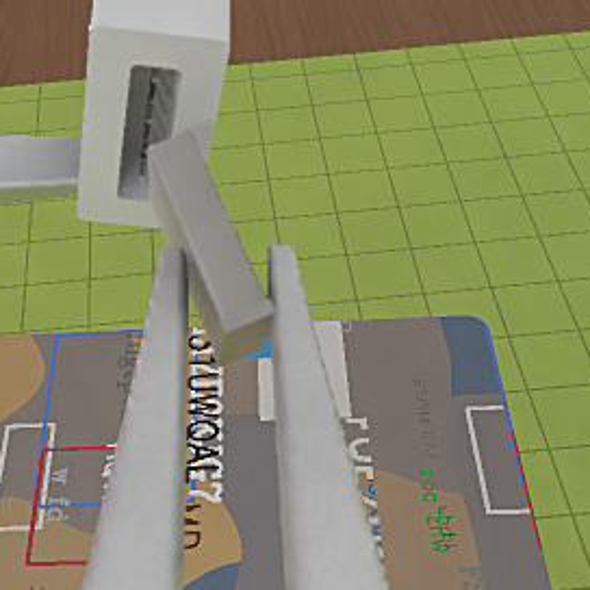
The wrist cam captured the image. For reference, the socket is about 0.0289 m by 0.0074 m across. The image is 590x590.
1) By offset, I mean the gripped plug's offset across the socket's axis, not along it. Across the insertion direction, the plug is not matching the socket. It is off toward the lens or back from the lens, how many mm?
Toward the lens, 2.3 mm.
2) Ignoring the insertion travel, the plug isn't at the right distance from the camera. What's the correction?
Move it farther from the camera.
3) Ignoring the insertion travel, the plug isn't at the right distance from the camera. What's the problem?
It's too close to the camera.
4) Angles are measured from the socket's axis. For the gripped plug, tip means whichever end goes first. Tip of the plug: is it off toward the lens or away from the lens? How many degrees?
Toward the lens, 24°
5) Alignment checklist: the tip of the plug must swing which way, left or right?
right
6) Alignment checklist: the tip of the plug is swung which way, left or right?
left
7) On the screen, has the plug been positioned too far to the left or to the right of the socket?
It has been positioned too far to the right.
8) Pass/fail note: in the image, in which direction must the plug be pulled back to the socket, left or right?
Left
